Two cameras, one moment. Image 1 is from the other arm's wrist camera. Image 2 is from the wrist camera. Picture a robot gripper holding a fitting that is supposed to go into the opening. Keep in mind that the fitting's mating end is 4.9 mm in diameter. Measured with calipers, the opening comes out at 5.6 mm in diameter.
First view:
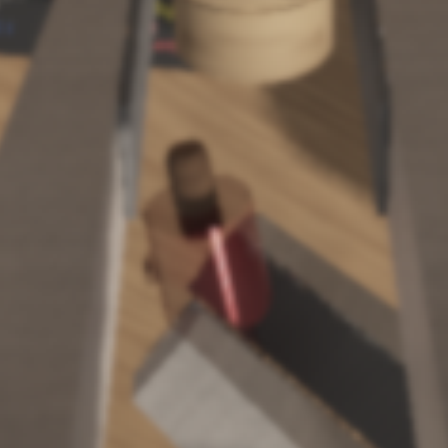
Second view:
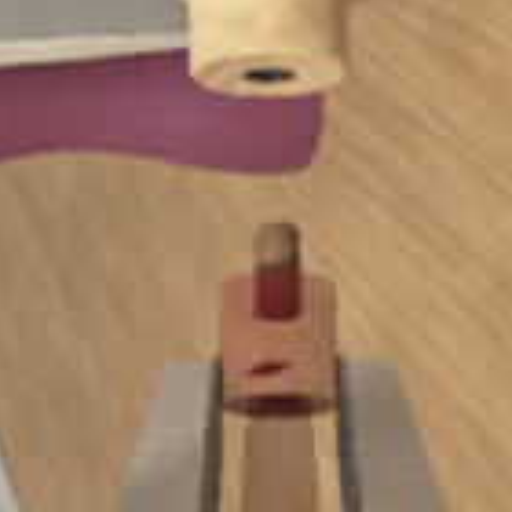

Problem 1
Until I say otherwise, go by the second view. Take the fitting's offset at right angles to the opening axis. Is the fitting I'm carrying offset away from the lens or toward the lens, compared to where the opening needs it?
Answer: It's offset away from the lens.
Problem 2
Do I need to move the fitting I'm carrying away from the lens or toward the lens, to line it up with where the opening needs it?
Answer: I need to move it toward the lens.
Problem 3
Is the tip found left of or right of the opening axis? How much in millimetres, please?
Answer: Right, 0.6 mm
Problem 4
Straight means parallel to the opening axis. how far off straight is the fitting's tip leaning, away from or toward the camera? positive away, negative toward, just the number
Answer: +11°
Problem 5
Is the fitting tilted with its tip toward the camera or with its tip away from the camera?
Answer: It's tilted 11° with its tip away from the camera.
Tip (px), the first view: [184, 148]
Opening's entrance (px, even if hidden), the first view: [253, 44]
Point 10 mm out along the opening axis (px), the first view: [254, 129]
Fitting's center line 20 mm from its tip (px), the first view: [219, 310]
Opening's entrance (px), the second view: [269, 75]
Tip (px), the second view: [277, 227]
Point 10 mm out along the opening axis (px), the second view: [270, 171]
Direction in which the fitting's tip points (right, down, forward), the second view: [-0.01, -0.94, 0.35]
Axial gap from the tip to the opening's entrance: 14.4 mm
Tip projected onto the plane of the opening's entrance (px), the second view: [275, 97]
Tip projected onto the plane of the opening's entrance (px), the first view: [181, 29]
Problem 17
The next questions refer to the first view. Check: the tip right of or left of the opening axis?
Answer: Left
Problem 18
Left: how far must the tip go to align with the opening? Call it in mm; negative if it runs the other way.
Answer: -7.5
